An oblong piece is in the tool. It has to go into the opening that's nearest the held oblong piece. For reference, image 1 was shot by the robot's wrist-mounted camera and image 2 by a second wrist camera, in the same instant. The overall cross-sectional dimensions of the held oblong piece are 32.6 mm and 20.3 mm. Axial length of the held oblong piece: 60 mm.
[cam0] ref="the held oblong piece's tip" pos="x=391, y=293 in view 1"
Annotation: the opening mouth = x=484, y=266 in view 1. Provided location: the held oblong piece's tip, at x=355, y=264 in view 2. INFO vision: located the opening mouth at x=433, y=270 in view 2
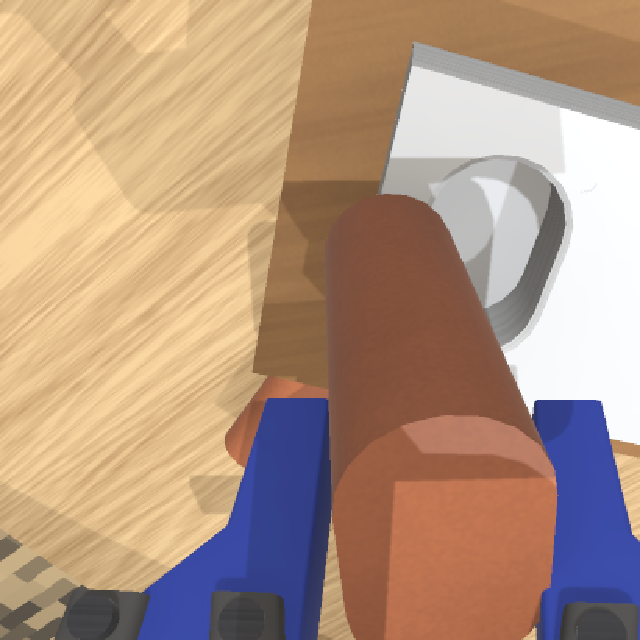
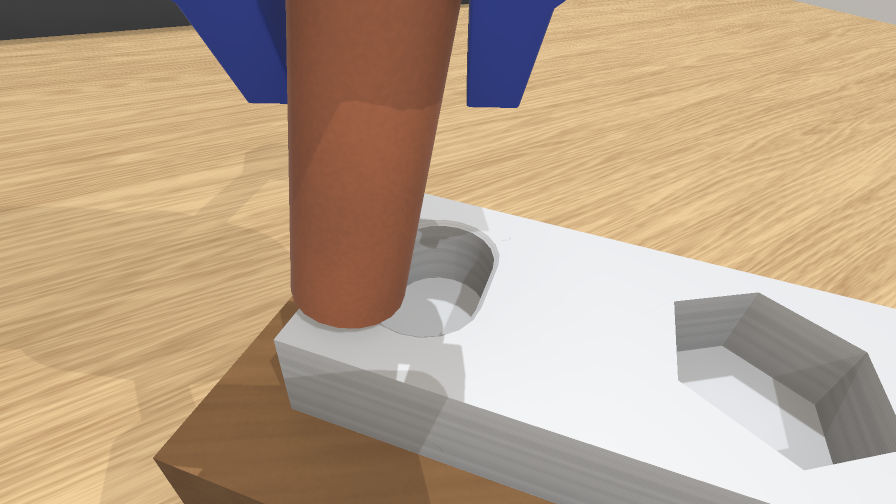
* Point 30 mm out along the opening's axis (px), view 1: x=500, y=363
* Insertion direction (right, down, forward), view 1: [0.01, -0.56, 0.83]
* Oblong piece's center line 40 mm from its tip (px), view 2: x=376, y=51
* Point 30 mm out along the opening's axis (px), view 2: x=442, y=132
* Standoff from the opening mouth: 2.7 mm
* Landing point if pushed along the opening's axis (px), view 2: x=356, y=275
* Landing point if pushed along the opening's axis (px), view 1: x=392, y=286

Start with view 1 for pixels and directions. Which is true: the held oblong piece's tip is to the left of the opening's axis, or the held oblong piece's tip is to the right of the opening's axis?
Left

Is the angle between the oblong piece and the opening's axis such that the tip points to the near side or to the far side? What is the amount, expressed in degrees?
Far side, 1°

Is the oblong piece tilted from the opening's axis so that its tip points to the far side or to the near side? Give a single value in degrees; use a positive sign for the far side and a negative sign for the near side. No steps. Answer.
1

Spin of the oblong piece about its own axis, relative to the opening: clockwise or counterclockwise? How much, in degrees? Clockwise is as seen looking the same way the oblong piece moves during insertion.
Counterclockwise, 17°

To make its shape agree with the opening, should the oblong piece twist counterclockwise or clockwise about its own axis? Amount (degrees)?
Clockwise, 17°

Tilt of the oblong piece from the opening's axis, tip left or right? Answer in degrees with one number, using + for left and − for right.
7

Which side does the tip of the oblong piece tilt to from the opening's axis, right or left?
Left

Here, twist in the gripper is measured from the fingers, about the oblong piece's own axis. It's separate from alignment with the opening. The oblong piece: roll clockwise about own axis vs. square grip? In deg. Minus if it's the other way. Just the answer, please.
0

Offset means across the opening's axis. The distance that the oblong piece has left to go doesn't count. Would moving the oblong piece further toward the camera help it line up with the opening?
Yes

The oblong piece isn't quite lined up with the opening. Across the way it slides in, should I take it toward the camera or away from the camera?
toward

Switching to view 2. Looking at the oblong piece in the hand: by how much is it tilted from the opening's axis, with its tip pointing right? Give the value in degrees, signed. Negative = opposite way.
-7
